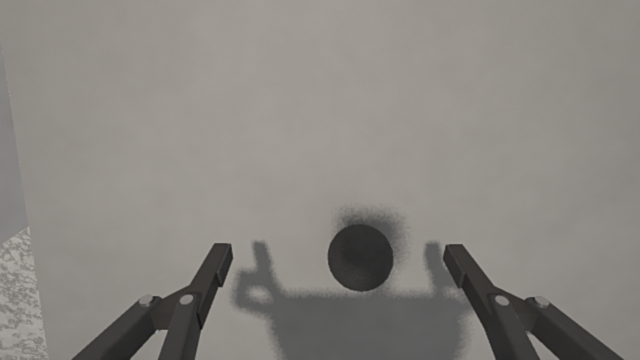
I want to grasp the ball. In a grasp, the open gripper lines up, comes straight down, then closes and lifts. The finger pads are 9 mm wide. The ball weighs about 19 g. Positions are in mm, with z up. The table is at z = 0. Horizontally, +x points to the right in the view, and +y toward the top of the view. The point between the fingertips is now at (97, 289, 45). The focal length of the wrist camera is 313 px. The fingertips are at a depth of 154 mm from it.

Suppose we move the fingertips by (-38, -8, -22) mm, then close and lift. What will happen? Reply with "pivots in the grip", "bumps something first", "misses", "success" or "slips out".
bumps something first

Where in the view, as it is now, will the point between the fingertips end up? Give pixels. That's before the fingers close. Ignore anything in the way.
(268, 236)

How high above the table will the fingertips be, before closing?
23 mm
